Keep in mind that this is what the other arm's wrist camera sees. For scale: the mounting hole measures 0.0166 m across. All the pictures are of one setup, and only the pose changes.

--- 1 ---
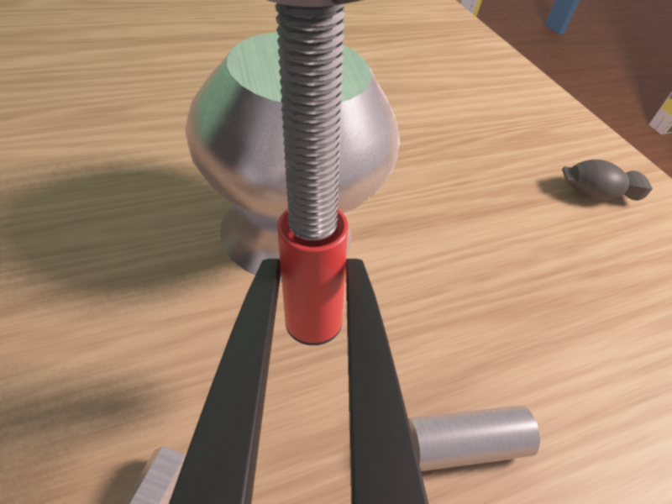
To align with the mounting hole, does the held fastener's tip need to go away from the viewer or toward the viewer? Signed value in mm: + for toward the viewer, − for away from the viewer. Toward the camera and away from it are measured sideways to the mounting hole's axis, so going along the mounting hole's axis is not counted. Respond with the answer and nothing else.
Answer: 0.0
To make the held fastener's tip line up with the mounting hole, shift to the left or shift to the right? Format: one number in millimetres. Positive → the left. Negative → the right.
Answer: 0.0
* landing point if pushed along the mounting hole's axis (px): (312, 224)

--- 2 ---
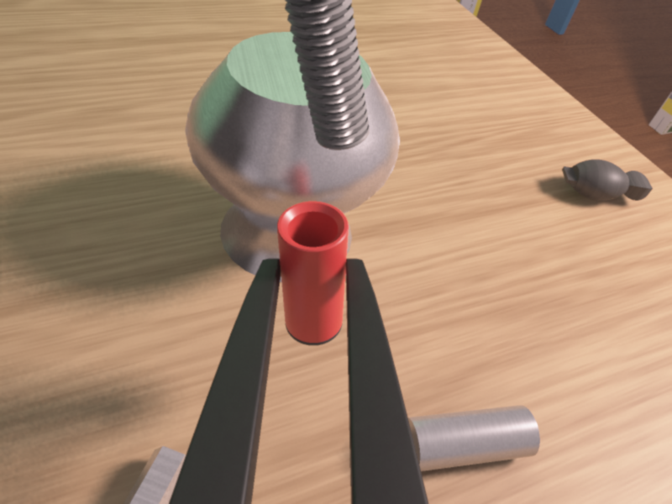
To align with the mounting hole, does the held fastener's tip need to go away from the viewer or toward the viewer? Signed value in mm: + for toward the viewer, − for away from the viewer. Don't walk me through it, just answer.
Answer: +5.4
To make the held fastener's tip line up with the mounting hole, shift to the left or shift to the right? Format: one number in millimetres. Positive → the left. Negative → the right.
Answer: +8.6
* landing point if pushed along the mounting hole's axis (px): (339, 213)

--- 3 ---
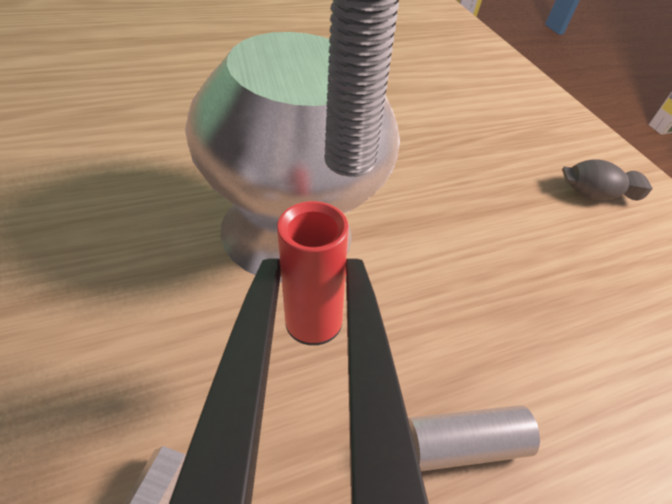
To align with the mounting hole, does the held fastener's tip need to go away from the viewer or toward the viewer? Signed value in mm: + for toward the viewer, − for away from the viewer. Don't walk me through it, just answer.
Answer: +5.5
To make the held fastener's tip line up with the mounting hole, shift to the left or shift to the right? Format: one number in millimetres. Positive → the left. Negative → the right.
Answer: +11.1
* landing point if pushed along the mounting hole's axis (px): (346, 213)

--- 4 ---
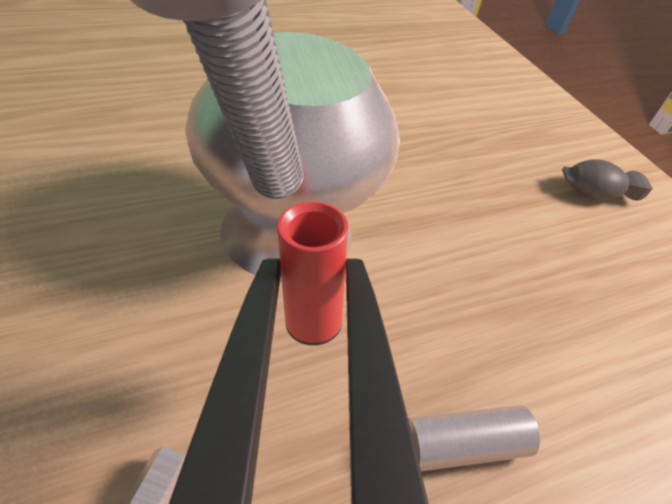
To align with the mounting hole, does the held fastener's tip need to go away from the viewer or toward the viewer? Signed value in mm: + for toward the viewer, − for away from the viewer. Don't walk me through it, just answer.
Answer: +3.2
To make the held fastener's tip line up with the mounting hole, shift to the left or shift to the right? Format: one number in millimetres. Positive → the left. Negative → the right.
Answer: -10.2
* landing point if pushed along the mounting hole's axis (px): (281, 218)

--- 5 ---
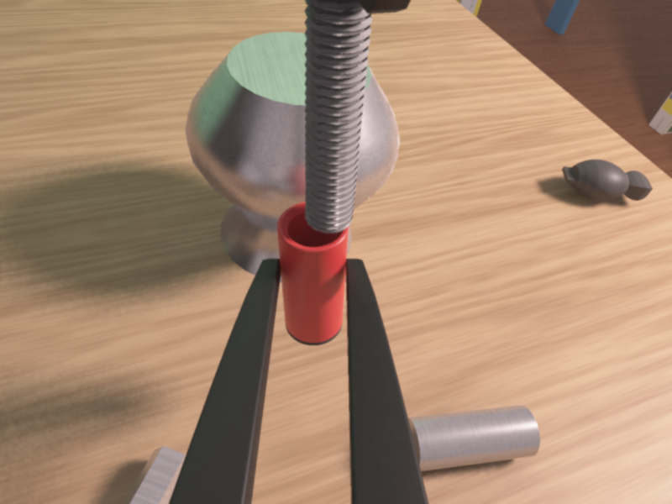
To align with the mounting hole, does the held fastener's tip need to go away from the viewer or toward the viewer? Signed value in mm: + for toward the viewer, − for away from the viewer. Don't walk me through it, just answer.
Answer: +2.7
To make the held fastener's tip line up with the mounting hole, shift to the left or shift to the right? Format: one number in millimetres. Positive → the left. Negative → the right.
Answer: +5.2
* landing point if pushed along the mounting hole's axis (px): (328, 218)

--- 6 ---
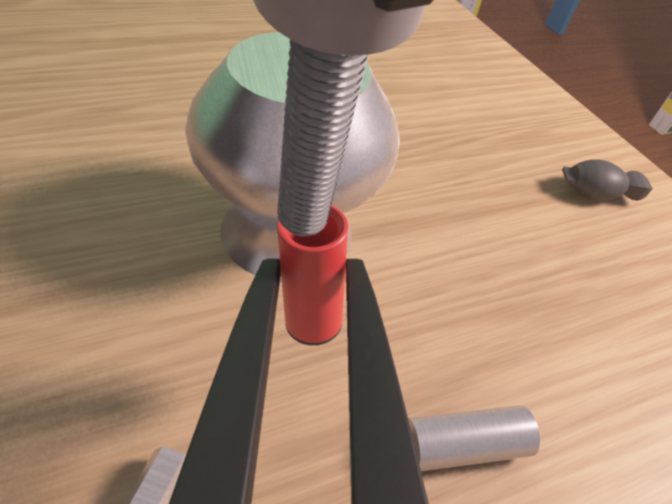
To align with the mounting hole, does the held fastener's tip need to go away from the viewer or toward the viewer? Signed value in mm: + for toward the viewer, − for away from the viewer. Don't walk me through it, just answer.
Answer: -4.3
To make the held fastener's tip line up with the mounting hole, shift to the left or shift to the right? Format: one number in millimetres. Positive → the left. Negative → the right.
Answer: -3.1
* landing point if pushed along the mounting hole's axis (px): (303, 234)

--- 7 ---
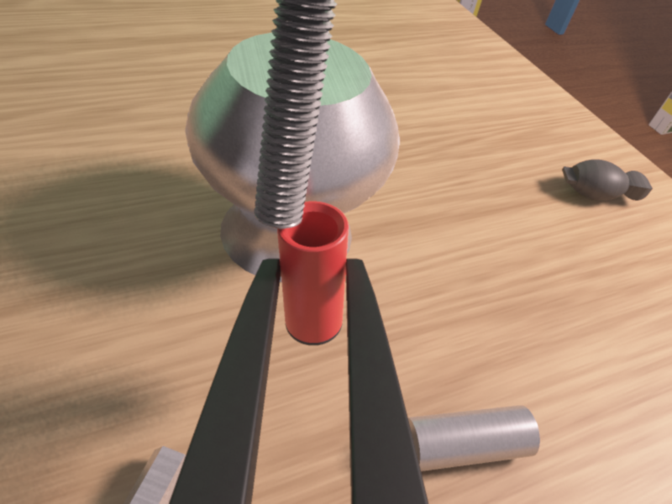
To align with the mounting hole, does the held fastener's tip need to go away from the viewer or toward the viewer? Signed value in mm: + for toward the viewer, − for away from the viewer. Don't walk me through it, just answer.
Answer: +2.2
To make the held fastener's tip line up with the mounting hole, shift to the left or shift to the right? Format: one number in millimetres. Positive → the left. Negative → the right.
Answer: -11.1
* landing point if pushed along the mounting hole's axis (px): (278, 221)

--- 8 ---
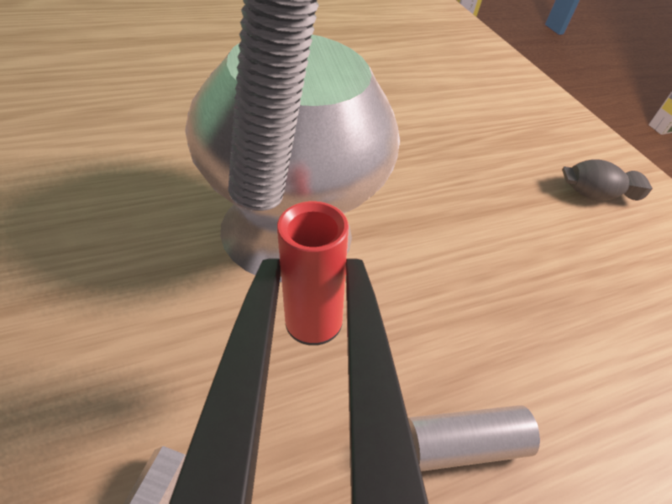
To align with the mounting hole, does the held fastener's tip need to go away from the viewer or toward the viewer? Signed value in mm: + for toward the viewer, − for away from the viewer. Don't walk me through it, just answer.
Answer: -5.7
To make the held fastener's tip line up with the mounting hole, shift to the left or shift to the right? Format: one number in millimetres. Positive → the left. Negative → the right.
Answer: -16.6
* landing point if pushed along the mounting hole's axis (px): (261, 240)
